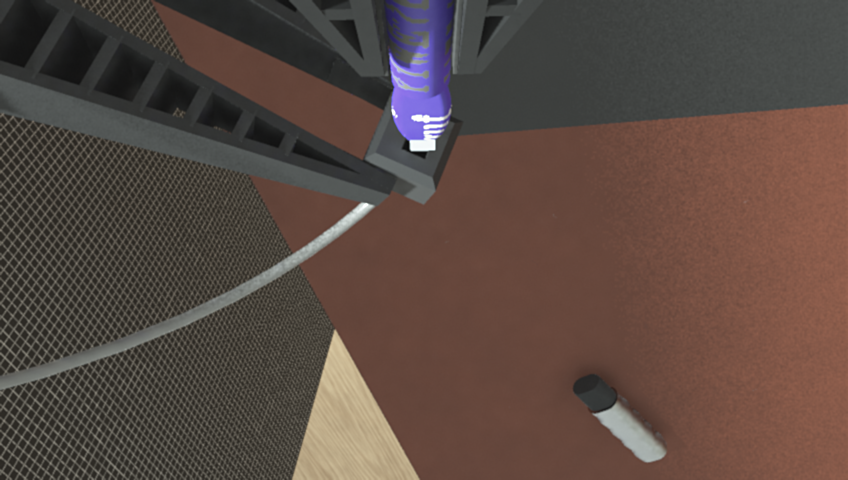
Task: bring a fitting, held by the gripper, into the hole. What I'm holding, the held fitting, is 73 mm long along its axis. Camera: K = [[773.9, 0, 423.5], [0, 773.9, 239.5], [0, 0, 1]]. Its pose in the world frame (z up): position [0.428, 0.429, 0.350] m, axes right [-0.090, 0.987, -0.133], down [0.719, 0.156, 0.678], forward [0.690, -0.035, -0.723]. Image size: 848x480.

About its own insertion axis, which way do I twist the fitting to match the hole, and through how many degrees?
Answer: Clockwise, through 23 degrees.

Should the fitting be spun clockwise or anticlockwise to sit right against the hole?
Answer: clockwise

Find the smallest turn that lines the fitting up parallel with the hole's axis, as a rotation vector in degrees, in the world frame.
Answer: [-6, 3, -9]

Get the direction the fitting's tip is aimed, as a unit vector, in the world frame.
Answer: [0.83, 0.01, -0.55]

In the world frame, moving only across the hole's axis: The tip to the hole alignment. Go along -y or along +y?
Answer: -y

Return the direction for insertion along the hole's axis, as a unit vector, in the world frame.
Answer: [0.79, -0.18, -0.58]

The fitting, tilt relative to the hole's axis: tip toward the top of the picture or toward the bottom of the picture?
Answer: down

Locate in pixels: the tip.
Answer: (422, 145)

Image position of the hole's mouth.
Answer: (415, 148)

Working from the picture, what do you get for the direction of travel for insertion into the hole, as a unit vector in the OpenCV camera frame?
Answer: [-0.17, 0.15, 0.97]

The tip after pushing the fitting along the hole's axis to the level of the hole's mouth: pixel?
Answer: (421, 148)

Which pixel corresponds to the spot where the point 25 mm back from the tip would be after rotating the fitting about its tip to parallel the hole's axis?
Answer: (447, 106)
